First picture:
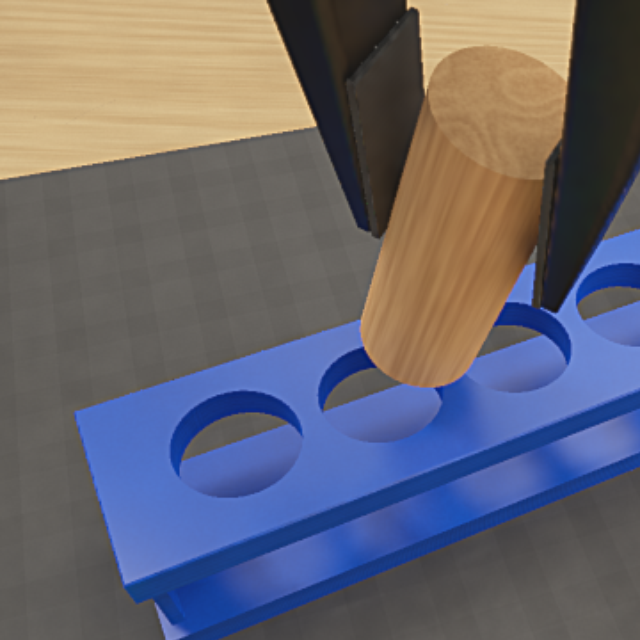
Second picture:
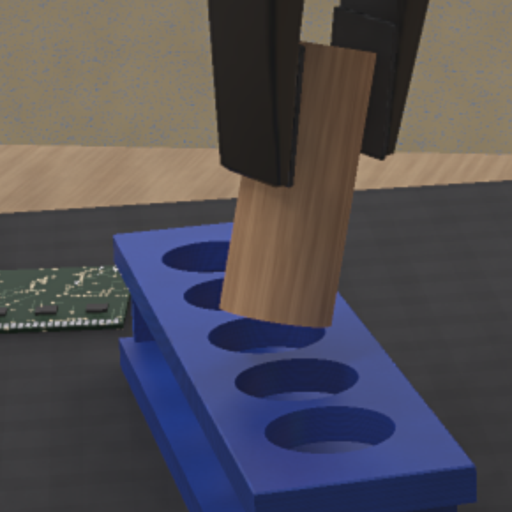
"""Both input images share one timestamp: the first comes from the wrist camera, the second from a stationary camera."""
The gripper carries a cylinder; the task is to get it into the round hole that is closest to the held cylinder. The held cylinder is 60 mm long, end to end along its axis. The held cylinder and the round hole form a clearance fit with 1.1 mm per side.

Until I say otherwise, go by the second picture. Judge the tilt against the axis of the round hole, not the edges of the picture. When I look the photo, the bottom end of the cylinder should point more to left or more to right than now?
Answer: right

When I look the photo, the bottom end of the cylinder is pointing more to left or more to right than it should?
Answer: left

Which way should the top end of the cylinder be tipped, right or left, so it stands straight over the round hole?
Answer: It should be tipped left.

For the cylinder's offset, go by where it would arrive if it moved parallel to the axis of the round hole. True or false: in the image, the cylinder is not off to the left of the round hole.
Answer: False

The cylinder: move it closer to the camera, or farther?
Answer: Closer

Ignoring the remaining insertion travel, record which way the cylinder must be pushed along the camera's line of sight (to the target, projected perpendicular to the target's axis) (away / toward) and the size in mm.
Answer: Toward, 10 mm

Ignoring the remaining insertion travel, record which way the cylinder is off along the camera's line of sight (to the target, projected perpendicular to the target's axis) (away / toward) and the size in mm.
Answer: Away, 10 mm

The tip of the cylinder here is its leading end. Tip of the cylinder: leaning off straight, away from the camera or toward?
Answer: Toward

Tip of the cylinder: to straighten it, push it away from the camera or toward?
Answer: Away

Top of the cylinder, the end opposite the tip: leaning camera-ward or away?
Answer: Away
